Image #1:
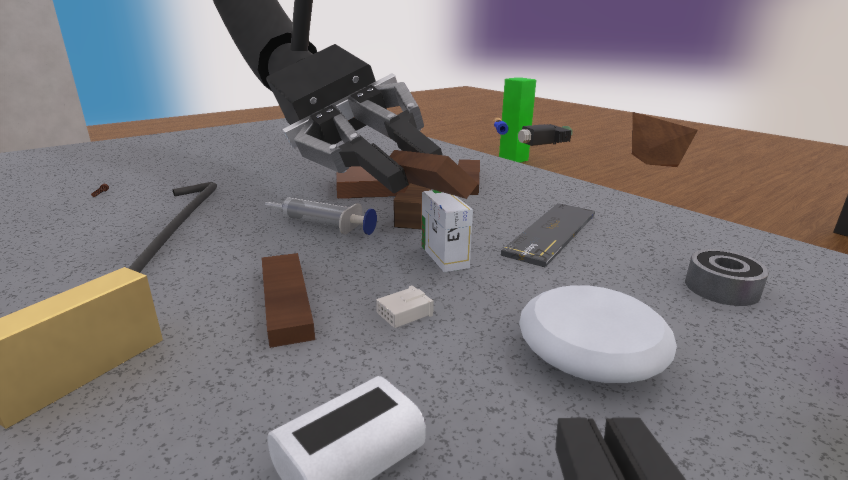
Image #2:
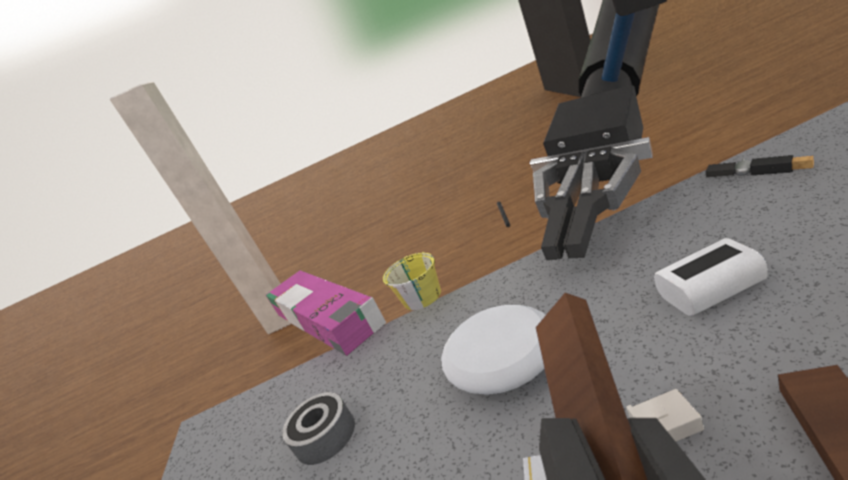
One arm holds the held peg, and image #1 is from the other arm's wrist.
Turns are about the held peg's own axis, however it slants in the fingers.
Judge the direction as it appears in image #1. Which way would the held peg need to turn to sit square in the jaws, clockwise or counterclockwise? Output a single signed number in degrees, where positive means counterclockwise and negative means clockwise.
-24
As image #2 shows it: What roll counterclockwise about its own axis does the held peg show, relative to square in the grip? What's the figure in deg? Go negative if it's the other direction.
-24
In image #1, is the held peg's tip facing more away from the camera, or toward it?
Toward
